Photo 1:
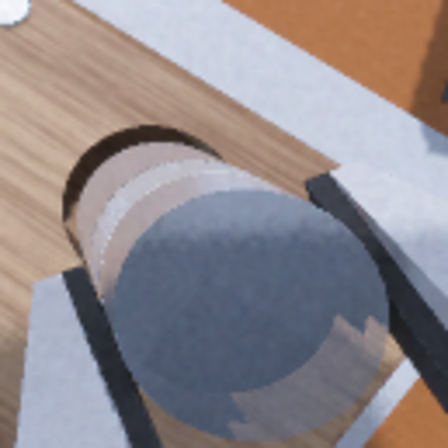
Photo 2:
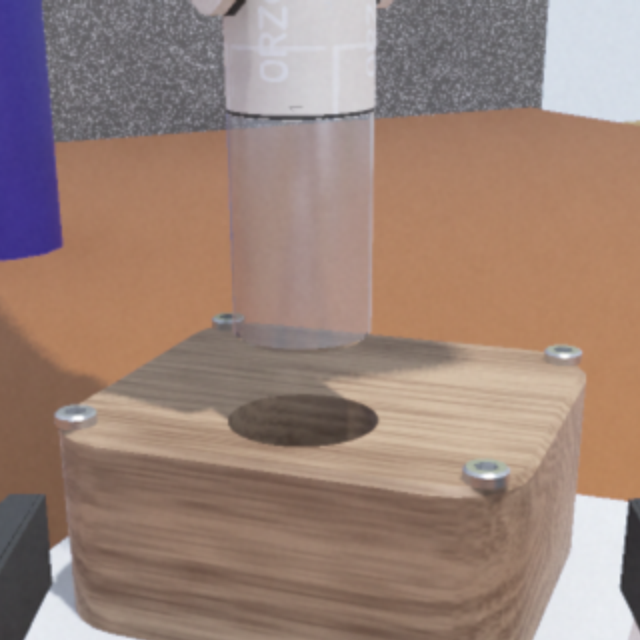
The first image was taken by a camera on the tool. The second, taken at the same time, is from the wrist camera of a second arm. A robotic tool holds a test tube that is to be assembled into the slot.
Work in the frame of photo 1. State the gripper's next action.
It's lined up and straight, so guide it straight in.
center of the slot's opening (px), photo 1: (150, 209)
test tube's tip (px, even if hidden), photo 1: (160, 221)
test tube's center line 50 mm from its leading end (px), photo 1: (215, 281)
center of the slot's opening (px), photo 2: (303, 419)
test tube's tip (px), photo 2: (302, 334)
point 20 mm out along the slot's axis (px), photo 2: (302, 298)
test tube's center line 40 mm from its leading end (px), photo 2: (299, 67)
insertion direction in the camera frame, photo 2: [0.01, 0.92, 0.39]
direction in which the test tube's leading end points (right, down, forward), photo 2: [0.01, 0.92, 0.40]
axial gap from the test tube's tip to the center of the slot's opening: 14 mm
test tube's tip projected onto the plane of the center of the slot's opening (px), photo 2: (302, 418)
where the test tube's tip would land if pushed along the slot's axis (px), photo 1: (150, 210)
